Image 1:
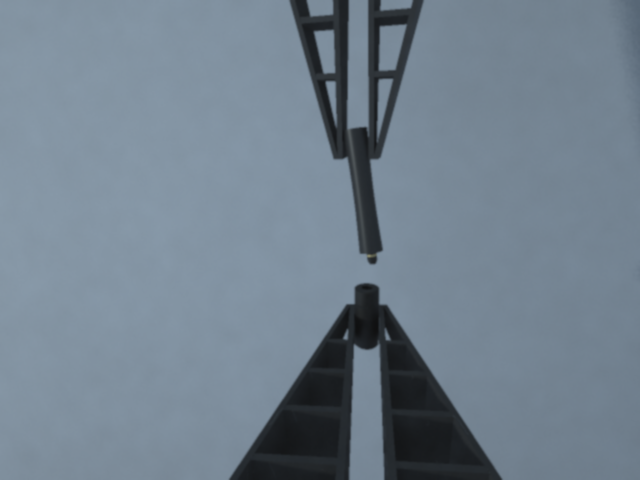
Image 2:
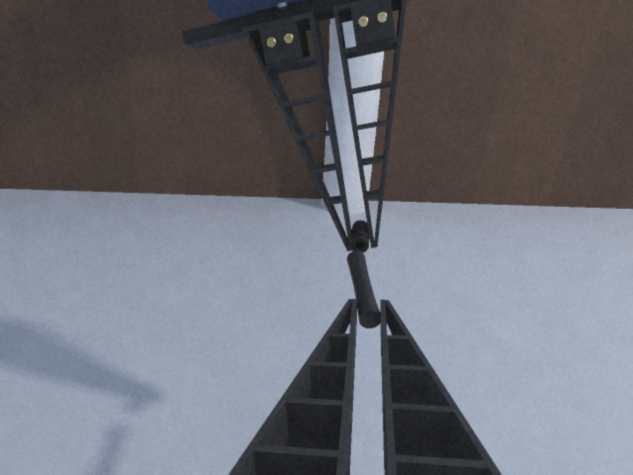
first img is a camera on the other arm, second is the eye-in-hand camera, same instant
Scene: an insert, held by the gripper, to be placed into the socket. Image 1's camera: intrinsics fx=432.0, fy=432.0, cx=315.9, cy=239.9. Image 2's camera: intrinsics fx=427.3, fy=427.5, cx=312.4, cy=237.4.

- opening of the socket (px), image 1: (366, 287)
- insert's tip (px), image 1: (372, 263)
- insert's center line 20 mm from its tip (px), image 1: (365, 209)
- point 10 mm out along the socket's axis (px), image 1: (367, 262)
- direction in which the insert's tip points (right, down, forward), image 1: [0.15, 0.98, 0.14]
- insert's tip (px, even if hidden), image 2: (354, 253)
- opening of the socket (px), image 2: (359, 245)
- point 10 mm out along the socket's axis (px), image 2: (359, 253)
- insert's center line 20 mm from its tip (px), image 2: (360, 277)
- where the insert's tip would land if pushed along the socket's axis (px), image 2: (355, 245)
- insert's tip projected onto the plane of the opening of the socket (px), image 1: (372, 287)

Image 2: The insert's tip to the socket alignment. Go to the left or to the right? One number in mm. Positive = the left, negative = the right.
-2

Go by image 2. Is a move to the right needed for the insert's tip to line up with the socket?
yes

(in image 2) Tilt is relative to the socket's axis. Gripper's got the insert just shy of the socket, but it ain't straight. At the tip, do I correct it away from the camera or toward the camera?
Away

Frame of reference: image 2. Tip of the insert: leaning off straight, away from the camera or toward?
Toward

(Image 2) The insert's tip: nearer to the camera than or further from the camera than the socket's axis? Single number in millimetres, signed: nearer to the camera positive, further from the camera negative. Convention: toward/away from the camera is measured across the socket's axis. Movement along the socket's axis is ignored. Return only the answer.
0

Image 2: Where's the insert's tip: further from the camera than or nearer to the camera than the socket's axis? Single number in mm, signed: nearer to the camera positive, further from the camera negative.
0

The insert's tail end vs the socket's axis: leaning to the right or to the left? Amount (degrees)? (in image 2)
9° right
